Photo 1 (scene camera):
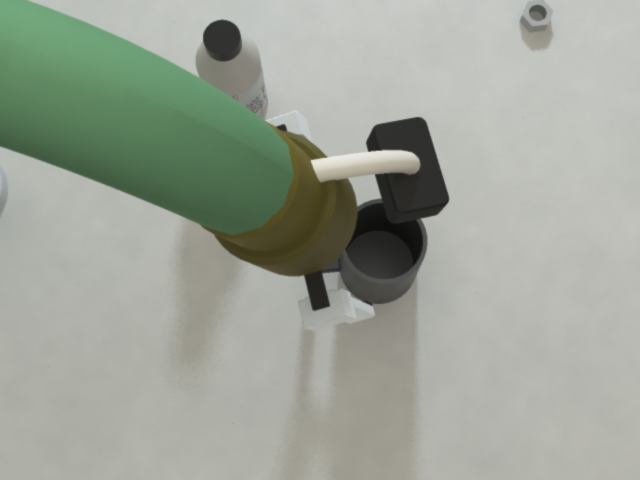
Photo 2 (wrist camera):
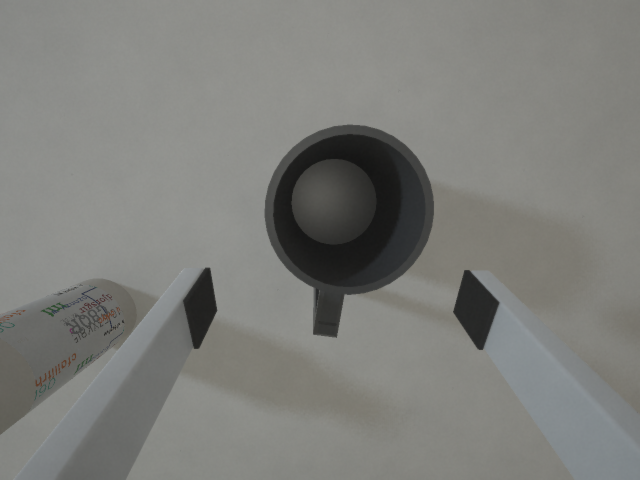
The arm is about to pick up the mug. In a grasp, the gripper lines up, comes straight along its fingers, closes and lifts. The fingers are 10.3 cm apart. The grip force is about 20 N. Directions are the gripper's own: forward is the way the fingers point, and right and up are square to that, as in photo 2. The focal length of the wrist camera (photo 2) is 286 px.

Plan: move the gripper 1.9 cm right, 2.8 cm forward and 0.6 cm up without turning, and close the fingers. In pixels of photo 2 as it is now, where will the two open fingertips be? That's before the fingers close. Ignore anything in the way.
(269, 246) and (473, 248)

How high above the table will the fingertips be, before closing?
7.5 cm

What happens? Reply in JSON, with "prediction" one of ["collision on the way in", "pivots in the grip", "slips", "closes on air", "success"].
{"prediction": "success"}

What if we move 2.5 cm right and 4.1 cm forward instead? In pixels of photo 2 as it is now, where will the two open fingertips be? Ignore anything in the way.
(284, 246) and (470, 248)

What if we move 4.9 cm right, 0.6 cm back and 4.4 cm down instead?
(328, 376) and (546, 376)

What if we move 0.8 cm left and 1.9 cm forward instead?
(210, 266) and (424, 268)

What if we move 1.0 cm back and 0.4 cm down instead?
(207, 312) and (466, 314)

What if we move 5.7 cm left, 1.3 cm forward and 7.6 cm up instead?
(27, 80) and (327, 87)

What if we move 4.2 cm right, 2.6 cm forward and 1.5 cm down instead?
(315, 284) and (508, 286)

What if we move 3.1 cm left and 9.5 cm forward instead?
(212, 212) and (355, 213)

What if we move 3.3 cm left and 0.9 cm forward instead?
(145, 276) and (376, 278)
